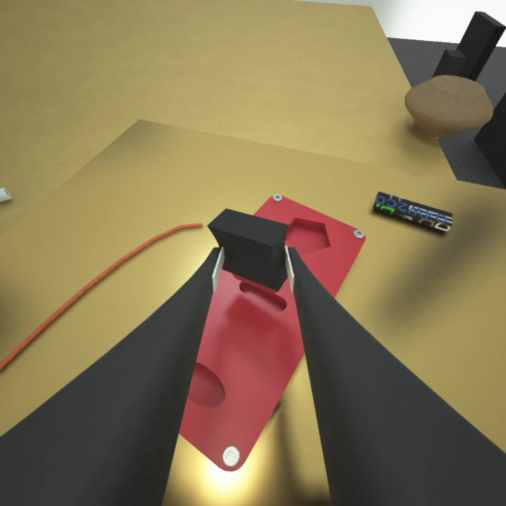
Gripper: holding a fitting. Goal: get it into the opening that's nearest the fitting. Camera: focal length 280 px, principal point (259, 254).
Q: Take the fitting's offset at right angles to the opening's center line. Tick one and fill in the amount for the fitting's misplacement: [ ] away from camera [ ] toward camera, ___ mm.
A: Toward camera, 1.9 mm
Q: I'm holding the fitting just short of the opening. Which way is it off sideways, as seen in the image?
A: Left.
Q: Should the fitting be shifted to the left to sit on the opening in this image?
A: No
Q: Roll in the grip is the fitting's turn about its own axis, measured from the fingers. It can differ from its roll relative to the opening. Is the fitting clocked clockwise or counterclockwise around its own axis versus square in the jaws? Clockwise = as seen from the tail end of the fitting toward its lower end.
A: clockwise
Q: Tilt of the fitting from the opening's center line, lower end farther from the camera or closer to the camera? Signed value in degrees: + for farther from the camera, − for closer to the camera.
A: -8
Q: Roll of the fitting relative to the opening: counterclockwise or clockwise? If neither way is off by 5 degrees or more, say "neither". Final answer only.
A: neither
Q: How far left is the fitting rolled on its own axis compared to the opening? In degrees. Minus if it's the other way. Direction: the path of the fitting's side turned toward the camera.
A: -1
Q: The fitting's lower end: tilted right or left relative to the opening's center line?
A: right
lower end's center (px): (257, 279)
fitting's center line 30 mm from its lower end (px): (248, 233)
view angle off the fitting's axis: 42 degrees
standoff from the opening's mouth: 1.79 cm
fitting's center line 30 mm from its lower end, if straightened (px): (259, 240)
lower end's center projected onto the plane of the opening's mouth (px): (256, 297)
